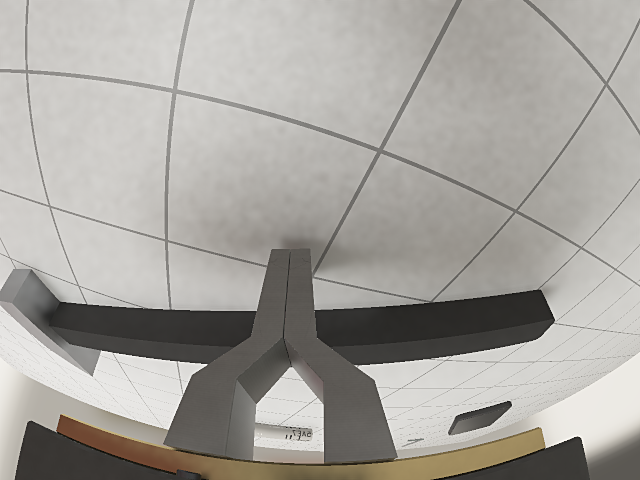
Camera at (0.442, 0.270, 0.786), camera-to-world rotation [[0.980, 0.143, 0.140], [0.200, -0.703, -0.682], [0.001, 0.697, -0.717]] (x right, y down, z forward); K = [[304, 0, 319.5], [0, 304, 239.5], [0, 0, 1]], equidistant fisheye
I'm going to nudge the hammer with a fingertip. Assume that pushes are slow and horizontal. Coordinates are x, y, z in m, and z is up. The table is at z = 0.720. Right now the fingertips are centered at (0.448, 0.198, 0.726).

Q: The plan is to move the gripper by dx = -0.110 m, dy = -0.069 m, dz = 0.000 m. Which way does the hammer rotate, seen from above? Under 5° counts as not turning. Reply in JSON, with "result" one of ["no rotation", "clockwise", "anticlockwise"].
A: {"result": "clockwise"}

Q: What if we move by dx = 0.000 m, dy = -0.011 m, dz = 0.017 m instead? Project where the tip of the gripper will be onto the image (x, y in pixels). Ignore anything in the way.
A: (286, 335)

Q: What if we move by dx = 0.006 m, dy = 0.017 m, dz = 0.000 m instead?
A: (322, 233)
